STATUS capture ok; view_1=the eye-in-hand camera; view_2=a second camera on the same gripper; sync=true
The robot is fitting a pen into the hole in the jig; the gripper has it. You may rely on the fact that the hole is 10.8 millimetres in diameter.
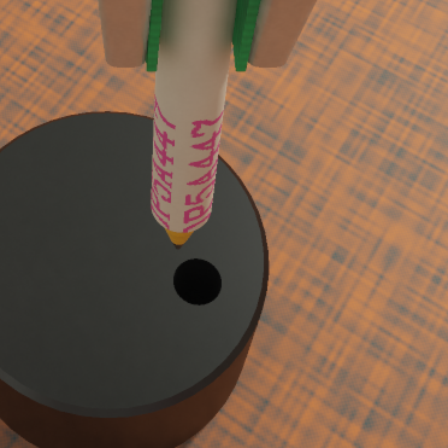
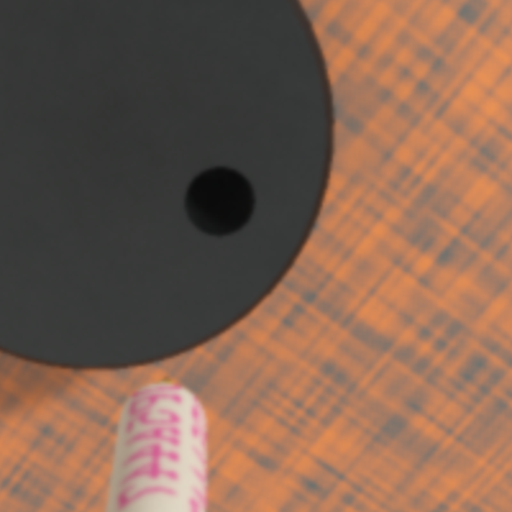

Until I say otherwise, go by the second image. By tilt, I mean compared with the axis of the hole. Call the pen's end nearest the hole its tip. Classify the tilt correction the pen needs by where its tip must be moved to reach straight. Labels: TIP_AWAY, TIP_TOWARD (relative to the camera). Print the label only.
TIP_TOWARD
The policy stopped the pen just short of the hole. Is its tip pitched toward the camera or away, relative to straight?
Its tip is pitched away from the camera.
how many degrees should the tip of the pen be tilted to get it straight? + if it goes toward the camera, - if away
+3°
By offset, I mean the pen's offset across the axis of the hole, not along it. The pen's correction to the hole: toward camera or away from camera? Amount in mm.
Toward camera, 10.9 mm.
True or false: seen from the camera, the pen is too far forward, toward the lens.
False
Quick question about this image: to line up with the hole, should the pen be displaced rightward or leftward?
It should be displaced rightward.
